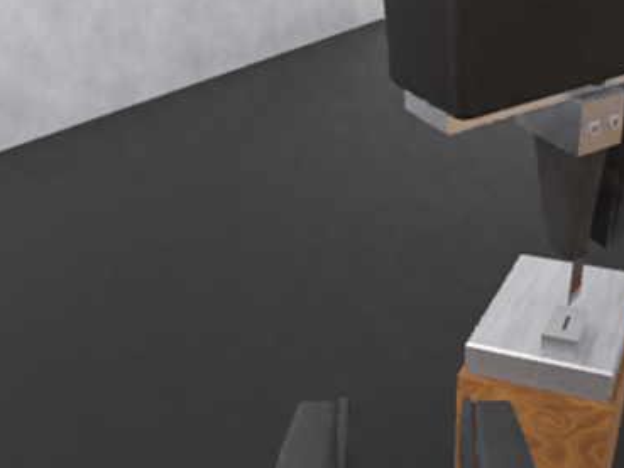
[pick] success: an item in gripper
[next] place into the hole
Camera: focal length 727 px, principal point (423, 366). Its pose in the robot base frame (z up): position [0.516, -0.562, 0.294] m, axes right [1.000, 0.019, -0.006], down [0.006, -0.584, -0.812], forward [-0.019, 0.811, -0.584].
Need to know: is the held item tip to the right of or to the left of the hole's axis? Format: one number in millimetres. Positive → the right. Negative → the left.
1.8

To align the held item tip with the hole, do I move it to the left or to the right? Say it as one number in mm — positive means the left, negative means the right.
1.8

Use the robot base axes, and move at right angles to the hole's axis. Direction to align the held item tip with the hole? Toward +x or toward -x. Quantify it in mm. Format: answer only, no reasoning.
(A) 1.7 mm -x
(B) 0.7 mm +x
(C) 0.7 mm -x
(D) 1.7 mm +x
A

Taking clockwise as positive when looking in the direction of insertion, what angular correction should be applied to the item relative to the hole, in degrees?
-11°

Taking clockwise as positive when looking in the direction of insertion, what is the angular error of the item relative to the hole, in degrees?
11°

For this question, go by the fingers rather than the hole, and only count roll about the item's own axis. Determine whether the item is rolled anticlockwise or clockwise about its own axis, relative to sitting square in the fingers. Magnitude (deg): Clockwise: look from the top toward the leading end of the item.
Anticlockwise, 27°

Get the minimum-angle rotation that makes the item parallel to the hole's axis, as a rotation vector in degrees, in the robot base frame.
[0, 0, 0]

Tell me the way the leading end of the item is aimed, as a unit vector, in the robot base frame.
[0.01, 0.00, -1.00]

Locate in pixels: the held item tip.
(573, 299)

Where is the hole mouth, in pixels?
(566, 321)

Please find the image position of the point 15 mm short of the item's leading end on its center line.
(578, 265)

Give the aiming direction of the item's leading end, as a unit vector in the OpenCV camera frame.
[0.01, 0.81, 0.58]

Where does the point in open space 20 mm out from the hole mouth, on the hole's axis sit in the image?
(571, 277)

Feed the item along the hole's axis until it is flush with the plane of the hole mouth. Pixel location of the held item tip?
(570, 322)
